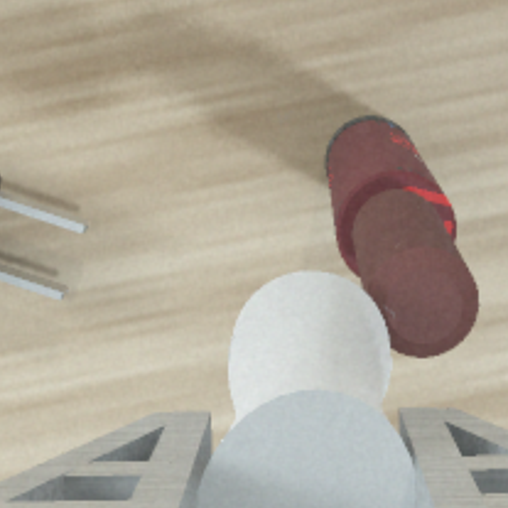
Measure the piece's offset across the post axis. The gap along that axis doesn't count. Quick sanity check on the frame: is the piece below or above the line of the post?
Below

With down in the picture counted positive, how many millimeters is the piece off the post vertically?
4.2 mm

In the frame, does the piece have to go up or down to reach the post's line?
It has to go up in the frame.

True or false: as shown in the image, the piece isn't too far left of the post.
False

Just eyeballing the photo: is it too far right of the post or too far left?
It's too far left.
